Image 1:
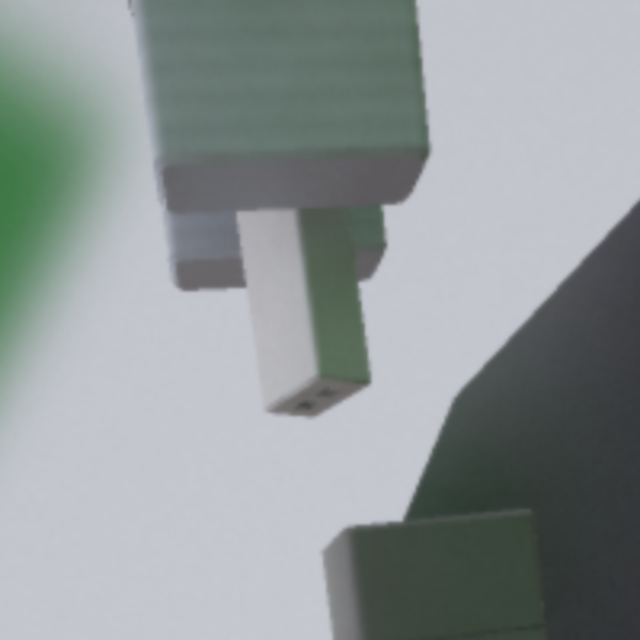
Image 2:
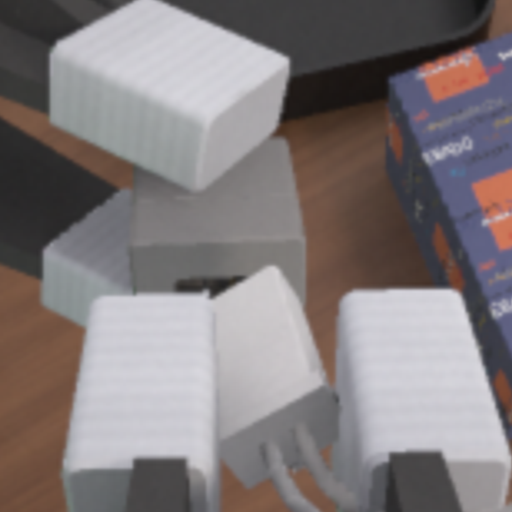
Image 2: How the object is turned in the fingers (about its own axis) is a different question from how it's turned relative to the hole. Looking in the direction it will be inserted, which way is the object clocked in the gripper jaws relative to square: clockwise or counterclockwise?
Counterclockwise

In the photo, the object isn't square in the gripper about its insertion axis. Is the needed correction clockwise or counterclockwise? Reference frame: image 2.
Clockwise

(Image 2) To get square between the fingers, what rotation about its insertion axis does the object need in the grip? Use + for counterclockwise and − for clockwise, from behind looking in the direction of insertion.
-29°

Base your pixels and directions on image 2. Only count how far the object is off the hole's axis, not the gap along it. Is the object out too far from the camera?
No

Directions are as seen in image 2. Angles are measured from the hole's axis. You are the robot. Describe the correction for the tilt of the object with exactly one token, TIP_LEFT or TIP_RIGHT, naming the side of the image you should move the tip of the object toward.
TIP_RIGHT

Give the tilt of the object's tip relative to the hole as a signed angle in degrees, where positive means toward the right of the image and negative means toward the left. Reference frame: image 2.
-6°

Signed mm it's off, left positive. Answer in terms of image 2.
-2.7 mm

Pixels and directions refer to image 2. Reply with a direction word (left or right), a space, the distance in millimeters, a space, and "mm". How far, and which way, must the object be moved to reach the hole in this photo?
left 2.7 mm

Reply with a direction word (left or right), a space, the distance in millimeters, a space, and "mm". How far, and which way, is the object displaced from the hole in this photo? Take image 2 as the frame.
right 2.7 mm

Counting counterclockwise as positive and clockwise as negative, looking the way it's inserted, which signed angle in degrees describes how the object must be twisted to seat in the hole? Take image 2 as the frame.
-29°

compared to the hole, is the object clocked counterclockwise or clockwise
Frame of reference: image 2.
counterclockwise
